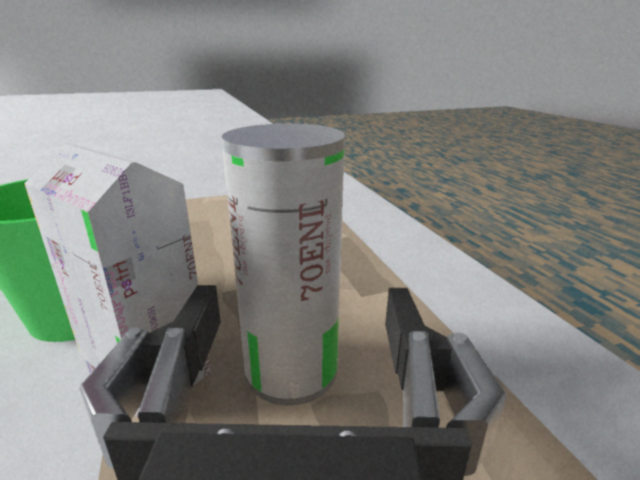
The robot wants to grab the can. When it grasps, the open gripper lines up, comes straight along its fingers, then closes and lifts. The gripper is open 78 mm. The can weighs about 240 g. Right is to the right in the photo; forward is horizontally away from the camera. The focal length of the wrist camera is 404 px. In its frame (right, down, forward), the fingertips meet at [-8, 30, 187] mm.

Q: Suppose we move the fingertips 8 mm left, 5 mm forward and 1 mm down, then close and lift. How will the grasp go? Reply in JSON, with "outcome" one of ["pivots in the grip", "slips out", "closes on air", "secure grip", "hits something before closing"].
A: {"outcome": "slips out"}

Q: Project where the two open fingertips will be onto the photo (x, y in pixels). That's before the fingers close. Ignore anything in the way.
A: [203, 299] and [367, 301]

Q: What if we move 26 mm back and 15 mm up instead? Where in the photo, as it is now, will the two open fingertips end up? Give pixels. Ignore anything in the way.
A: [199, 311] and [399, 314]

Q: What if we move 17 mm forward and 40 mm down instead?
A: [233, 346] and [376, 348]

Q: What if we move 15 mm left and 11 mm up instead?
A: [183, 283] and [355, 285]

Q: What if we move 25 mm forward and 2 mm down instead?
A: [230, 279] and [379, 281]

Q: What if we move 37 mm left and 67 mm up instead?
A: [107, 162] and [306, 164]

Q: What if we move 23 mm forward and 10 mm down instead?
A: [230, 293] and [378, 295]
